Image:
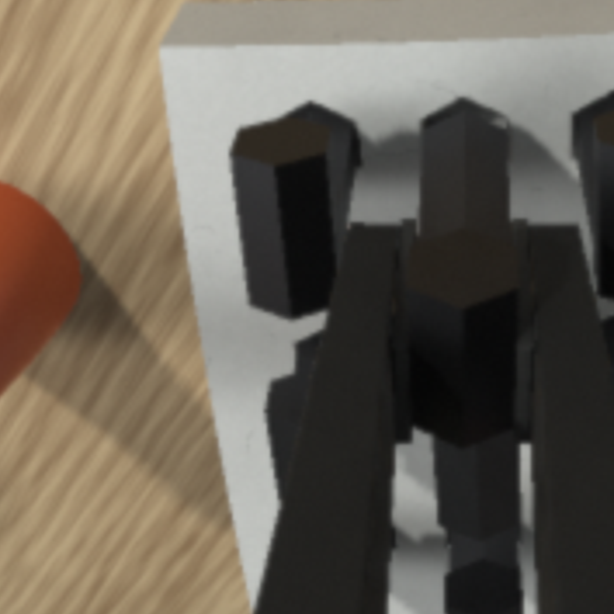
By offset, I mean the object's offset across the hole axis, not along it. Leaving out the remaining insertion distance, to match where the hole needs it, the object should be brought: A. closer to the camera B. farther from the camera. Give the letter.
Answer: B
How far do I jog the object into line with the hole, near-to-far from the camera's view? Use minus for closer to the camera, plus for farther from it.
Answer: +1.1 mm
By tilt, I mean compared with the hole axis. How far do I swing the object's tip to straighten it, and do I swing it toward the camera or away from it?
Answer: 7.8°, away from the camera
